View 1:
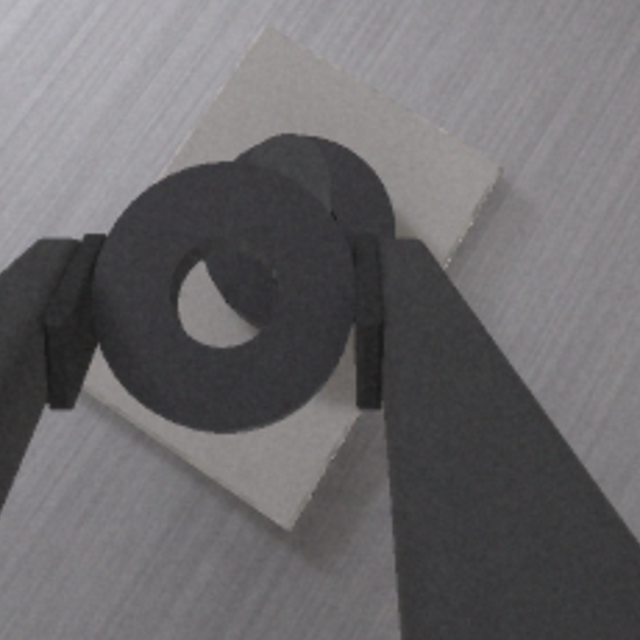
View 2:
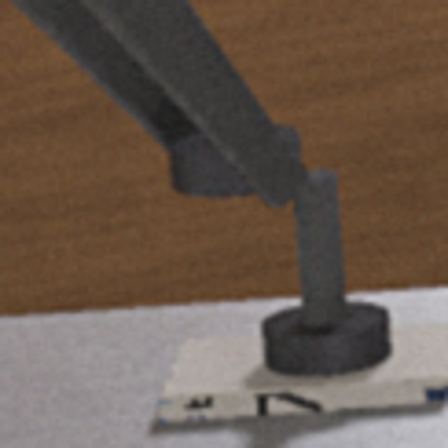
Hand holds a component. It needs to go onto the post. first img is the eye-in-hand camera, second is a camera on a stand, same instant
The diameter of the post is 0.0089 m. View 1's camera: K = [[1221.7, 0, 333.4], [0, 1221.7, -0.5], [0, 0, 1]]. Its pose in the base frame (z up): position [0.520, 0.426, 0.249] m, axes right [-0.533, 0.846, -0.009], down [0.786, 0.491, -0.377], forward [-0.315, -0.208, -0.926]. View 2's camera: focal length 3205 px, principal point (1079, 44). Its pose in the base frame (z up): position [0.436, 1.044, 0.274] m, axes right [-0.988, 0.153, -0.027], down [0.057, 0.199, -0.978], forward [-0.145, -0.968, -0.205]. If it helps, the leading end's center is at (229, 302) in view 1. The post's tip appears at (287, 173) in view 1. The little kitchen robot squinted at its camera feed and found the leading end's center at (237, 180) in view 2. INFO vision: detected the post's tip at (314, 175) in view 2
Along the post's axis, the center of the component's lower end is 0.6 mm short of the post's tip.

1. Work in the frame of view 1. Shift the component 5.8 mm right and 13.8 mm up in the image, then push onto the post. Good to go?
Yes. It's already straight, so go ahead.
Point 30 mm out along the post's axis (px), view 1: (272, 86)
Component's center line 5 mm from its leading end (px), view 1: (226, 296)
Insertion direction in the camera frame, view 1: [0.01, 0.38, 0.93]
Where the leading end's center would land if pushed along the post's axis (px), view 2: (237, 183)
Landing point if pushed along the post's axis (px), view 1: (229, 303)
